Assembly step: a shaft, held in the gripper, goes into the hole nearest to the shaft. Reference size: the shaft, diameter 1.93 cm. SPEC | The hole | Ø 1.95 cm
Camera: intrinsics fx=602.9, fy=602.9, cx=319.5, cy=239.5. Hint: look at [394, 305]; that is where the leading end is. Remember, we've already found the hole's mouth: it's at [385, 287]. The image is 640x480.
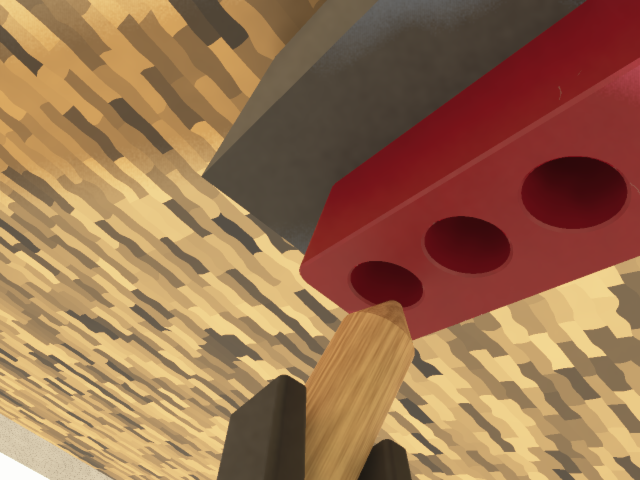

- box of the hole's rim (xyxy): [349, 262, 422, 309]
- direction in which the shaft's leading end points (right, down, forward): [0.45, -0.65, 0.62]
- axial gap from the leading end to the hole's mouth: 5.5 mm
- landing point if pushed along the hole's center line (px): [399, 289]
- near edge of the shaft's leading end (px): [396, 301]
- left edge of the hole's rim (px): [349, 277]
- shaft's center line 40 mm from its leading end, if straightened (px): [356, 454]
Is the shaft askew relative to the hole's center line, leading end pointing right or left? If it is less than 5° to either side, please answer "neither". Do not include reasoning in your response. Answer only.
right
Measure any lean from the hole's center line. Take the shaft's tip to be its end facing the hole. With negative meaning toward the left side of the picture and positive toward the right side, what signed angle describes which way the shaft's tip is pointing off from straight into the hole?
+10°
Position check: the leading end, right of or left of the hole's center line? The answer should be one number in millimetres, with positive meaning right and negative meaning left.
3.6
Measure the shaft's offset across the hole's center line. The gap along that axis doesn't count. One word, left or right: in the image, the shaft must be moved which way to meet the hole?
left
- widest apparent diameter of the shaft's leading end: 16 px
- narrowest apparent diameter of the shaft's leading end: 9 px
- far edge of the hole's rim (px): [380, 307]
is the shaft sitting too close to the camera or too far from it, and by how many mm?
too close to the camera, 0.8 mm
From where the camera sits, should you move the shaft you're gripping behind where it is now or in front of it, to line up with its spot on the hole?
Behind
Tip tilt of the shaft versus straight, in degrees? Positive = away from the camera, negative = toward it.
+2°
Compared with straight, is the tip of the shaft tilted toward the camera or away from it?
The tip is tilted 2° away from the camera.
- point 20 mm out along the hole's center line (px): [367, 351]
